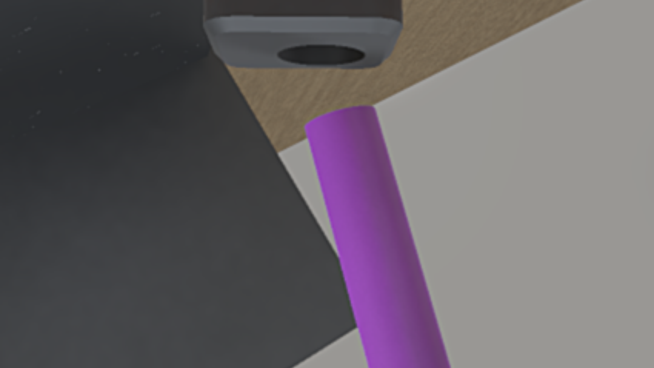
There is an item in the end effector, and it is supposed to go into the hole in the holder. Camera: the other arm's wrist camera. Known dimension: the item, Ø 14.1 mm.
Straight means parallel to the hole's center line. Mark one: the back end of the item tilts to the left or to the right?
right
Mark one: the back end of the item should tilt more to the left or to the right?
left
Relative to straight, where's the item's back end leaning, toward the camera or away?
It's leaning toward the camera.
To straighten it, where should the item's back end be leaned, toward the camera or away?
It should be leaned away from the camera.
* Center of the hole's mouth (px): (321, 55)
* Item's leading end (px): (340, 118)
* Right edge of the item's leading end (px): (375, 109)
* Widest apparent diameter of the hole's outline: 88 px
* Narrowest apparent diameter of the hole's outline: 21 px
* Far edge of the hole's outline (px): (321, 65)
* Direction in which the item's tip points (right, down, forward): [-0.25, -0.93, 0.27]
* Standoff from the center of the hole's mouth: 12.4 mm
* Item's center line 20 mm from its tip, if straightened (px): (340, 223)
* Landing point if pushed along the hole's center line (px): (340, 55)
